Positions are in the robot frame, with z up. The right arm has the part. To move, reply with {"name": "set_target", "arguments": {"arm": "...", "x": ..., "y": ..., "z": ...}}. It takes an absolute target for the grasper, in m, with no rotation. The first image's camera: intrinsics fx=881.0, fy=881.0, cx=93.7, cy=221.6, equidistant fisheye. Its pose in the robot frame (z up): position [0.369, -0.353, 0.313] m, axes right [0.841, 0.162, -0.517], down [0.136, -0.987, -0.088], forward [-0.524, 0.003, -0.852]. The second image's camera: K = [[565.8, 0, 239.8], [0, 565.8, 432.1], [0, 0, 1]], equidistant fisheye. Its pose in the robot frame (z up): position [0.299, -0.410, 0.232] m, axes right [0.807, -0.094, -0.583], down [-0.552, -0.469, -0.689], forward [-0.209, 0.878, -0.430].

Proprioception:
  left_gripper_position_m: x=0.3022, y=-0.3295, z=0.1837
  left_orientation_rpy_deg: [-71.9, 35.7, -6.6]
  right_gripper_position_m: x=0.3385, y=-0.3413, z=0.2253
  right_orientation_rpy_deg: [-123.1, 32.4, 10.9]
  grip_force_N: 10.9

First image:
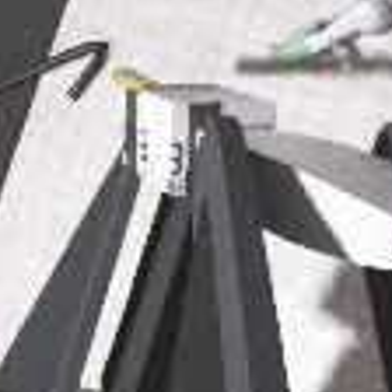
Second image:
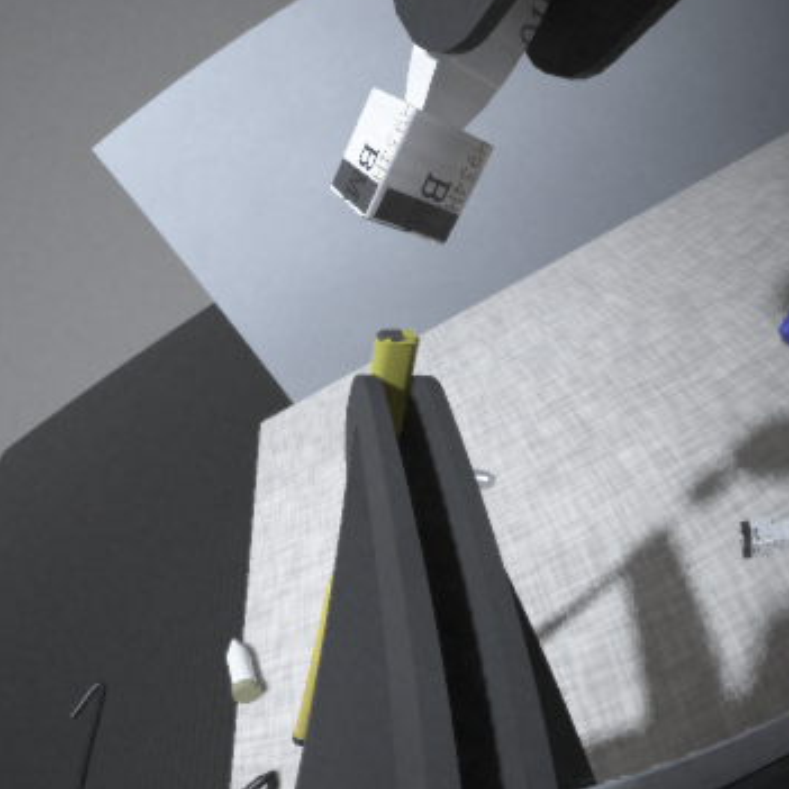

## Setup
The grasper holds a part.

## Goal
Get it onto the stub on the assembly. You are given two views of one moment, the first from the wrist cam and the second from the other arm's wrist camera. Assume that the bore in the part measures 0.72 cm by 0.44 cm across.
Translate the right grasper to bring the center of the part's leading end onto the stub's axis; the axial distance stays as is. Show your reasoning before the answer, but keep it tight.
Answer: Now at x=0.3385, y=-0.3413, z=0.2253
Move by x=0.0035, y=0.0001, z=-0.0024
x: 0.3385 + 0.0035 = 0.3420
y: -0.3413 + 0.0001 = -0.3412
z: 0.2253 - 0.0024 = 0.2229
=> {"name": "set_target", "arguments": {"arm": "right", "x": 0.3420, "y": -0.3412, "z": 0.2229}}
